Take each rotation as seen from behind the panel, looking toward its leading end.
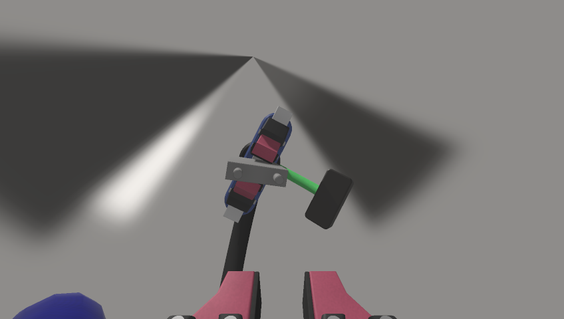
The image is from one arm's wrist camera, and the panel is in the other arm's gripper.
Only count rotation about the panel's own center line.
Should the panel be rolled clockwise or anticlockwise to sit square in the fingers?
anticlockwise

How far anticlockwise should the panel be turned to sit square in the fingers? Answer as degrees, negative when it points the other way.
17
